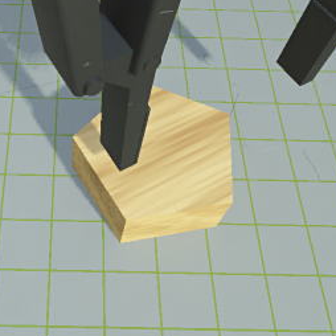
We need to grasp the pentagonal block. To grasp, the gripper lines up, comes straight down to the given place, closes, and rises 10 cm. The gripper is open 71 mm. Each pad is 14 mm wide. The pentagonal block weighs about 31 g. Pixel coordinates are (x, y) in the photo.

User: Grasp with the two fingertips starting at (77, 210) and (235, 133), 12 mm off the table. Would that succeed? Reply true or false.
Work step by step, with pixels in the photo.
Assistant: Way in: clear.
The fingers overlap it by 9 mm from their tips.
Width at the pads: 57 mm
Once gripped, the pads press on it head-on.
Weight: about 31 g
Center of mass: (154, 162), 5 mm horizontally from the middle of where it's gripped
The pads can hold that.
Answer: true
